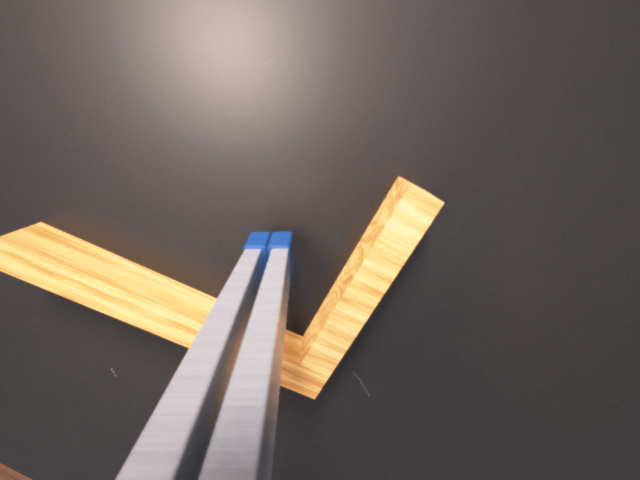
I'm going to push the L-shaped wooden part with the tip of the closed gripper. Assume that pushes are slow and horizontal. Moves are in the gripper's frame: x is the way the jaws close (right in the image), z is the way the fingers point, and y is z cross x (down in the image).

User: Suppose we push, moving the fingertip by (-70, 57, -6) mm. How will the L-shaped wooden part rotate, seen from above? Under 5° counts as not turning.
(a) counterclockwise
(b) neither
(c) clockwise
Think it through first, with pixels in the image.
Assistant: The push goes from (272, 249) to (142, 355).
In the image, it goes mostly left.
The center of mass is at (249, 300). Projected to the push's height, it's at (246, 307).
The push's line passes above the center of mass.
Pushing left, above the center of mass, turns it counterclockwise.
Answer: a

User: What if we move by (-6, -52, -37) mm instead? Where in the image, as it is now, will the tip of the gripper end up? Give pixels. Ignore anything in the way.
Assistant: (221, 146)

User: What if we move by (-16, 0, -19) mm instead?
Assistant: (225, 271)
